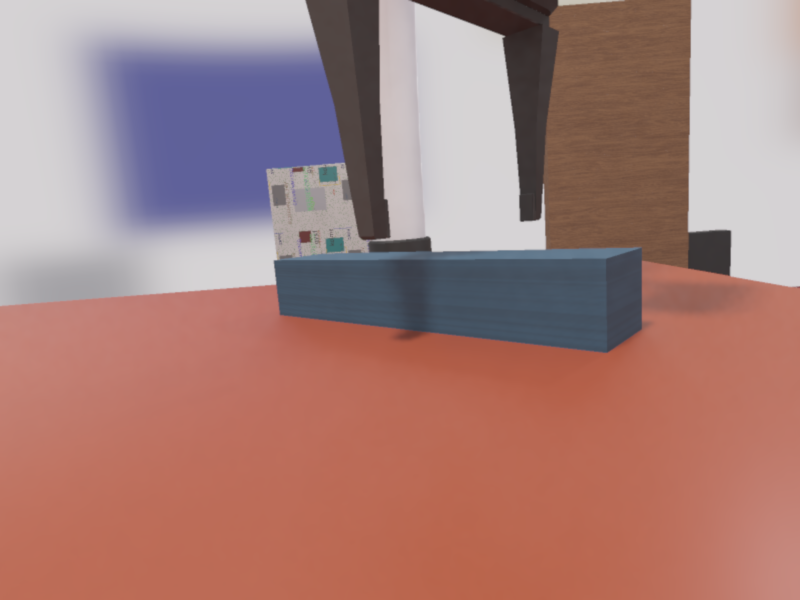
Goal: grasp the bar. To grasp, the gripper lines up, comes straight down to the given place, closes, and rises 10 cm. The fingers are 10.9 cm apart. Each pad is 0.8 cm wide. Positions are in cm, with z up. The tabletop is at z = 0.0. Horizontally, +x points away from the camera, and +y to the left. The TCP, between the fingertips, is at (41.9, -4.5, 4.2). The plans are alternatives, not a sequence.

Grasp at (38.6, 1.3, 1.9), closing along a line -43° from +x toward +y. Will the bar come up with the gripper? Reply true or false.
false

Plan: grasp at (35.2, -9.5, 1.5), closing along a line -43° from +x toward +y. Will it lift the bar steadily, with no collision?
No.

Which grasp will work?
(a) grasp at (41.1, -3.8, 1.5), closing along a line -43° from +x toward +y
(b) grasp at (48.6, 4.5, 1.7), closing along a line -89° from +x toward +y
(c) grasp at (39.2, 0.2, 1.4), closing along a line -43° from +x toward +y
(a)

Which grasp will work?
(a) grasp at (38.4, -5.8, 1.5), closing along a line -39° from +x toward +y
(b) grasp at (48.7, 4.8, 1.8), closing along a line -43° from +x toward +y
(a)

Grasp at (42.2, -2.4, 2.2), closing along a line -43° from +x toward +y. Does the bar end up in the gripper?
Yes

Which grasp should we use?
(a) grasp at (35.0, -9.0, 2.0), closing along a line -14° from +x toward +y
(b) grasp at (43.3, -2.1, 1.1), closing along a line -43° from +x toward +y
(b)

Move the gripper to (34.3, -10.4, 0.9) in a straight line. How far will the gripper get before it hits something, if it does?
All the way

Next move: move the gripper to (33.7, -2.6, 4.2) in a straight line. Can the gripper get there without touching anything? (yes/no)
yes

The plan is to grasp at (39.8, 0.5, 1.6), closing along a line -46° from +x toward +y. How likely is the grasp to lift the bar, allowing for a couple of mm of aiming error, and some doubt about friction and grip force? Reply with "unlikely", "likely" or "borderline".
borderline

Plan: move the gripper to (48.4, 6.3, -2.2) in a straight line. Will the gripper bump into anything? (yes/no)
yes

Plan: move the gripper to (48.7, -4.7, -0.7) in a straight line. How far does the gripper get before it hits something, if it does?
About 3.9 cm
